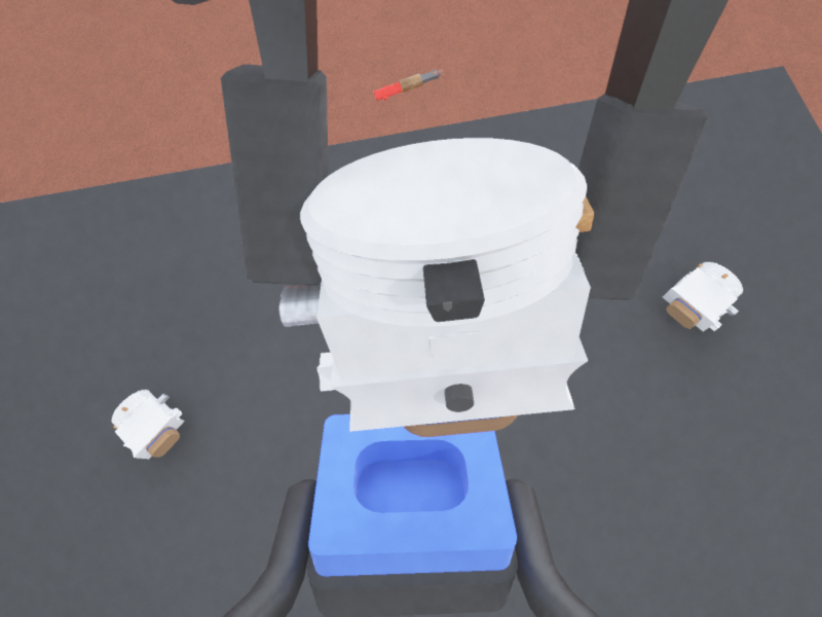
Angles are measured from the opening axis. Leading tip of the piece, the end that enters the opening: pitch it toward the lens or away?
Toward the lens
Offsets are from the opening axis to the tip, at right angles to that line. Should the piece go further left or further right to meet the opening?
left
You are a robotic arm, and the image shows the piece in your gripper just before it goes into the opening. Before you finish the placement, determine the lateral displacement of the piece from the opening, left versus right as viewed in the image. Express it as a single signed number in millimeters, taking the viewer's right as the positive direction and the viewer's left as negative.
+7.1 mm
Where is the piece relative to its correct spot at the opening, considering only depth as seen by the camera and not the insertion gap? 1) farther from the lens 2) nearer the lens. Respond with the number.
1
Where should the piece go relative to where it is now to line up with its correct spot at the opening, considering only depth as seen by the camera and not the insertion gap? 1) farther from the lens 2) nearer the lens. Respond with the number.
2
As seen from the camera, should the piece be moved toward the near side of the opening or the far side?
near
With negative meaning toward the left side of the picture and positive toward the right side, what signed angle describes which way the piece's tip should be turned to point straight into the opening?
-6°
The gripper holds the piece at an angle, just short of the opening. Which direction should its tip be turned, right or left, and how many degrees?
Left, 6 degrees
